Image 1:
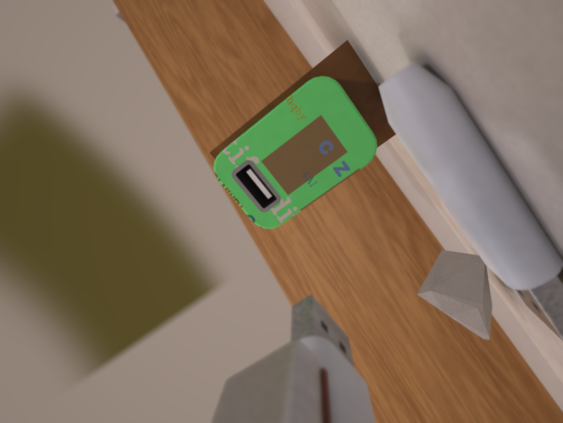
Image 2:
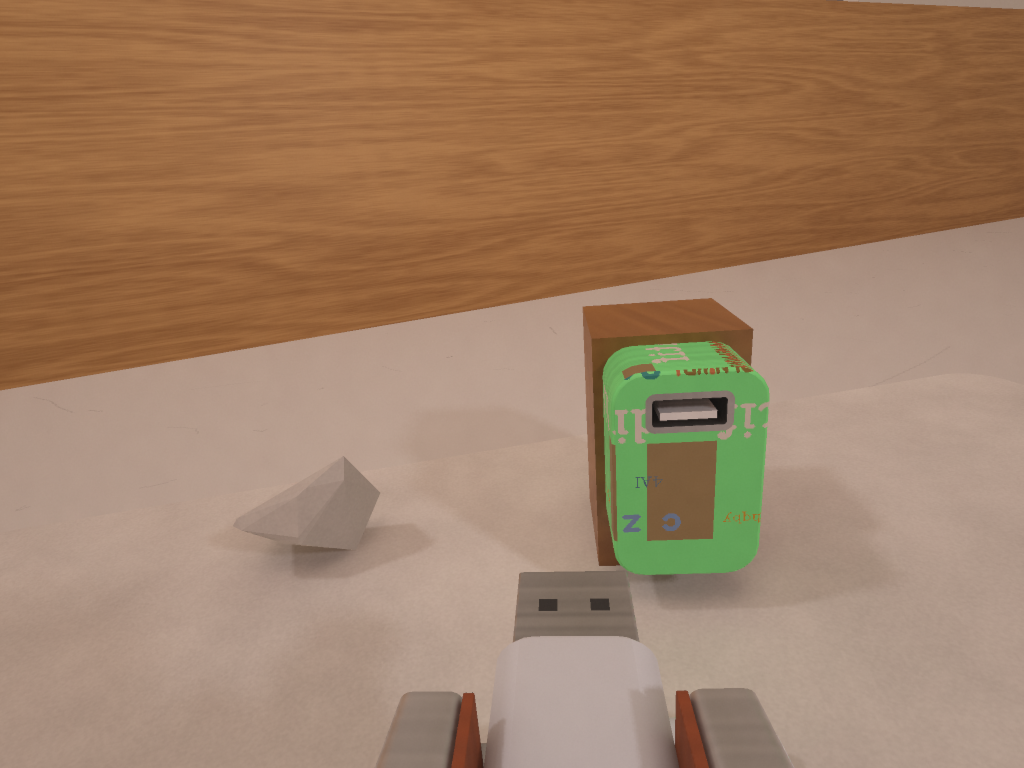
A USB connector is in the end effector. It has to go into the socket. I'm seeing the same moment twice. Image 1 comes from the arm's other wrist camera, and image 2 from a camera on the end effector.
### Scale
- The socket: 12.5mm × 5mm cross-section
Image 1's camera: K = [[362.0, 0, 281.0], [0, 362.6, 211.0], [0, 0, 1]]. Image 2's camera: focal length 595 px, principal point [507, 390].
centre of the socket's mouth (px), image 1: [256, 186]
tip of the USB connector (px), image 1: [320, 322]
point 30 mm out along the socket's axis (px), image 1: [237, 228]
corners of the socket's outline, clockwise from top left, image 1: [235, 174], [248, 163], [277, 199], [263, 209]
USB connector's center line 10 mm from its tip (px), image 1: [324, 362]
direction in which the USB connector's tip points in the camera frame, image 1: [0.05, -0.35, 0.94]
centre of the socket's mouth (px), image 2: [689, 412]
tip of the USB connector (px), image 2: [573, 586]
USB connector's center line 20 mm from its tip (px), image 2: [579, 746]
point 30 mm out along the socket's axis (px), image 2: [745, 504]
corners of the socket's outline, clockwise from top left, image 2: [652, 400], [727, 396], [726, 424], [652, 427]
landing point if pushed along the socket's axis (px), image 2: [563, 440]
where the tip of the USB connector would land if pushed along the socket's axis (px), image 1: [314, 236]

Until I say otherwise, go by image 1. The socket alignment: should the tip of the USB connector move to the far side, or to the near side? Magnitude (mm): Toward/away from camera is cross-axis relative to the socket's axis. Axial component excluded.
near side, 12.2 mm

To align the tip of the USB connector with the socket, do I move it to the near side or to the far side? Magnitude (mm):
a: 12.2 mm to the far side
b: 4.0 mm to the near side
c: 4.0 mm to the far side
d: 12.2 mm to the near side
d

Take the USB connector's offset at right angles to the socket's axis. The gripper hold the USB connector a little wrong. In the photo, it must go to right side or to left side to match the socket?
Left side

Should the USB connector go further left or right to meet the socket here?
left

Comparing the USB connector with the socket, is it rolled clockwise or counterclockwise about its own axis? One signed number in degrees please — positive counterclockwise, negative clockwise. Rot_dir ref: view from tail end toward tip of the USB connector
0

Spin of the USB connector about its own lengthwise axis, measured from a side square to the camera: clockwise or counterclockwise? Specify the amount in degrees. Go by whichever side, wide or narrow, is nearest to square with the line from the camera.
counterclockwise, 32 degrees
